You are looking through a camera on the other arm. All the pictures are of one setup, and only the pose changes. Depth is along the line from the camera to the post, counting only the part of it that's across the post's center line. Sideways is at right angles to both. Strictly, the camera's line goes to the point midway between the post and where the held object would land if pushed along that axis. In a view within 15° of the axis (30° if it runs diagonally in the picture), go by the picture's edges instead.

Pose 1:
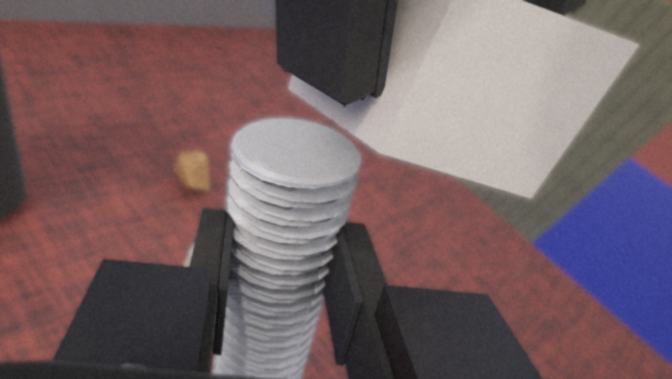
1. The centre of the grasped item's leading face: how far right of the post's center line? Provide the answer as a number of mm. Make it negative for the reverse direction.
18.5

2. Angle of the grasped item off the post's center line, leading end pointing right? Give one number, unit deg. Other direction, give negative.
-9

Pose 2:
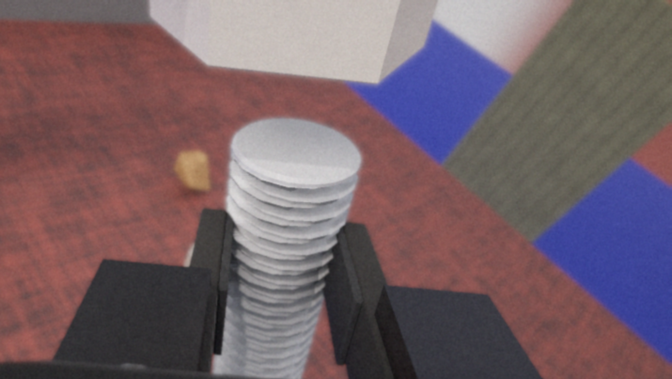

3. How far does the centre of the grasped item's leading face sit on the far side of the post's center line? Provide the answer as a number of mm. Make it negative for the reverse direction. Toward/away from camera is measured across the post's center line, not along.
4.5

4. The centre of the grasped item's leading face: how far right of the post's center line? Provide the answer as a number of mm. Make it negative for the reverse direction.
-4.4

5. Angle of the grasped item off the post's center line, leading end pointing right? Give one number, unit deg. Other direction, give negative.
0

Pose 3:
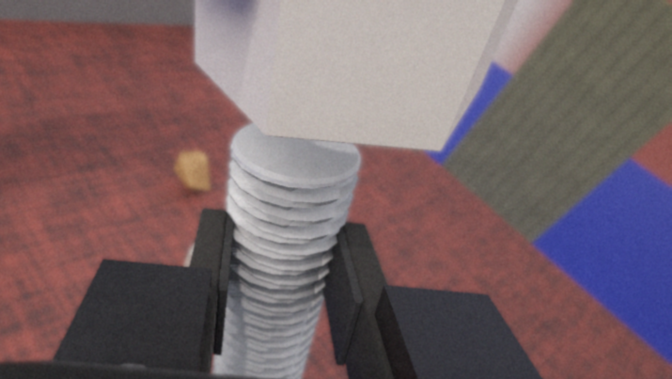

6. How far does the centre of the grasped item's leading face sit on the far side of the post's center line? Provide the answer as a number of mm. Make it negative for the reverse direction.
-1.6

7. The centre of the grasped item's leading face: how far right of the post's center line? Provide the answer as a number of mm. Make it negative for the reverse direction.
4.5

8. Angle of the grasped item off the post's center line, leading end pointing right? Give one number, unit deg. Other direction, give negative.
0

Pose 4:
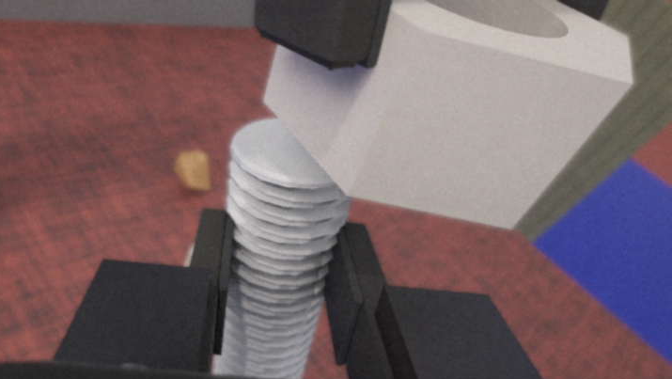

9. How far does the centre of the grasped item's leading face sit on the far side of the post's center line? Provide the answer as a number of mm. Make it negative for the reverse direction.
-3.8

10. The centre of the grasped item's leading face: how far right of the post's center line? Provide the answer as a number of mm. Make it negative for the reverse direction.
16.1

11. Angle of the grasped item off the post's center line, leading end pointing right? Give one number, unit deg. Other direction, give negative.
-8

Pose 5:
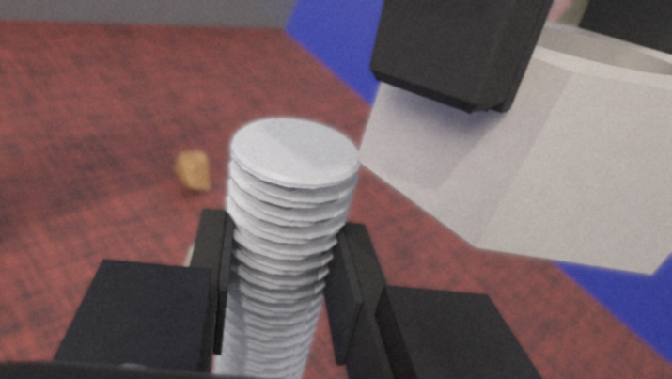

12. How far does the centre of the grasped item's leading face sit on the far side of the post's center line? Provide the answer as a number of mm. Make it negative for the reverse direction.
-3.1

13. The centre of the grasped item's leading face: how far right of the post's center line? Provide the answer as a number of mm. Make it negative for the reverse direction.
32.2

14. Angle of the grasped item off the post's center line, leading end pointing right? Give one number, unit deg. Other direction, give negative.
-2

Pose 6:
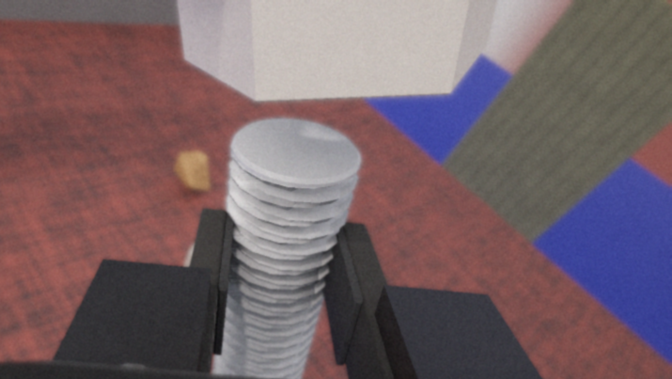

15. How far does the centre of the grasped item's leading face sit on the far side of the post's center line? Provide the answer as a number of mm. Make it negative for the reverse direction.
-2.9

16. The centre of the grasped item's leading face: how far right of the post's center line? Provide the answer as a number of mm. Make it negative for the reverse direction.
2.9

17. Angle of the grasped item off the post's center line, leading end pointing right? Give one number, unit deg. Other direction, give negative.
9

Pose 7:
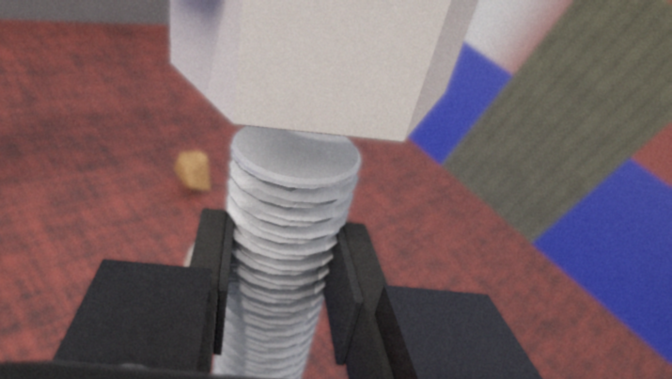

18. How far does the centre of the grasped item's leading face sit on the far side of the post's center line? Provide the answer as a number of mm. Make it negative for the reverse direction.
0.0

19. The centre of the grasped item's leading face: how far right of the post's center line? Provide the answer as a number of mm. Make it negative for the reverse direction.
0.0

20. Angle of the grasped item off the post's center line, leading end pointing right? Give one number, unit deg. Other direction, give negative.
0

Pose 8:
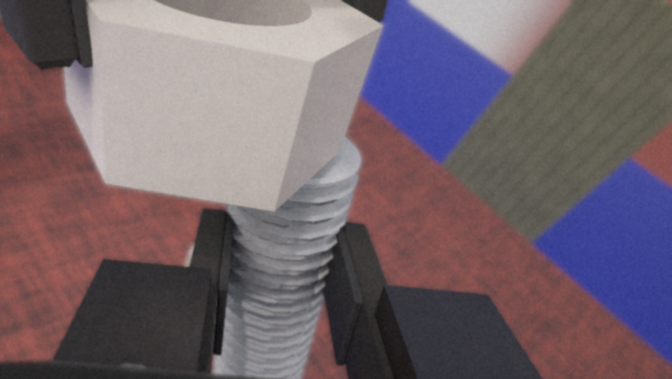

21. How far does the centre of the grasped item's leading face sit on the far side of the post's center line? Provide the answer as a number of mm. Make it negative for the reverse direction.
-5.5

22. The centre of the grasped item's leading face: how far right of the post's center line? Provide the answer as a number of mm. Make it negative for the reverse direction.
-15.5

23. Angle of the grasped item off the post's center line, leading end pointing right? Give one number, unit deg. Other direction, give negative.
-5
